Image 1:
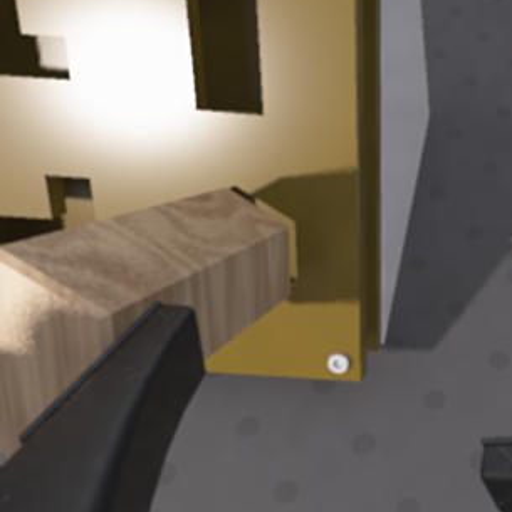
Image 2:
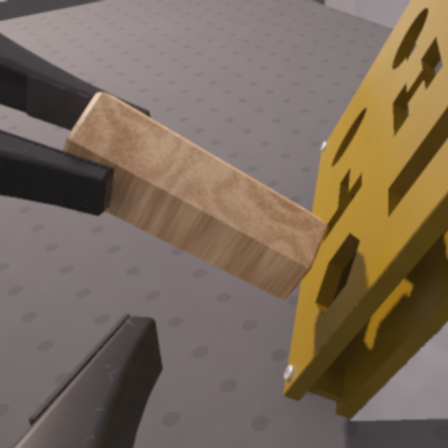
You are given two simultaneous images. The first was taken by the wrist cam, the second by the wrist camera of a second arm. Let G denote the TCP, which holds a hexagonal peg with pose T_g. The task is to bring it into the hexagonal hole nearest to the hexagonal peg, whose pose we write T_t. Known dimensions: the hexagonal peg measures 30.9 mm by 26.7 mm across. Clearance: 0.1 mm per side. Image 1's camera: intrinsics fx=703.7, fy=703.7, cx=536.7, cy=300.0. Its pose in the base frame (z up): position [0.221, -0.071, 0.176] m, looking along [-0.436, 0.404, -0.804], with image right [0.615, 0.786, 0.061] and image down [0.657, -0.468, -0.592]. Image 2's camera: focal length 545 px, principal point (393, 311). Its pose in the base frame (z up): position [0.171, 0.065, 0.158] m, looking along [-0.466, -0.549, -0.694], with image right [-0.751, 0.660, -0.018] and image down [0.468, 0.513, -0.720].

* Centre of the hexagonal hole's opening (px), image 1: (239, 249)
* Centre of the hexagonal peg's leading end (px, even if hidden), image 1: (231, 256)
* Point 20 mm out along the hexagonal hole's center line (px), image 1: (202, 274)
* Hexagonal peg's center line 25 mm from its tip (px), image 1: (174, 284)
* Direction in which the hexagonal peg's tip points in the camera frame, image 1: [0.01, -0.27, 0.96]
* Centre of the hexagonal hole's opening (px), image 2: (336, 272)
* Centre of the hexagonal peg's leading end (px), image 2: (303, 258)
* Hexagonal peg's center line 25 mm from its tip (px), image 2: (230, 218)
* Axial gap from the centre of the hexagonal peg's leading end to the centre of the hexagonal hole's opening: 12.8 mm
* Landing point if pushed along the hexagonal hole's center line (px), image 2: (339, 274)
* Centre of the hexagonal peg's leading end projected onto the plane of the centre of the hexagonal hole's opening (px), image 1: (252, 241)

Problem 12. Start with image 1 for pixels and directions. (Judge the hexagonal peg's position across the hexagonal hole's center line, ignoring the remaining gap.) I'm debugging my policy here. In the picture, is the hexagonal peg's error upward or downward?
Upward

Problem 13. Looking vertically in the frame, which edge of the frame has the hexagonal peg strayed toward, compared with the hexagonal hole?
The top edge

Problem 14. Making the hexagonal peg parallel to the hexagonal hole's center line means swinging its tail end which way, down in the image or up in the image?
Down

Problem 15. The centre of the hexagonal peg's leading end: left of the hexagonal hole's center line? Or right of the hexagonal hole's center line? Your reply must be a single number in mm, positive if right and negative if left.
3.5

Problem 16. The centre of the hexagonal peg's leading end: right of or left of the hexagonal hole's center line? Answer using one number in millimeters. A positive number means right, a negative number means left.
3.5

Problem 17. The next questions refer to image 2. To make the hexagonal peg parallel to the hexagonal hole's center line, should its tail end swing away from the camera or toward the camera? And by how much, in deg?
Away, 2°

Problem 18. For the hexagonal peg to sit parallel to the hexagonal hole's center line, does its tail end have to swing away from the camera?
Yes
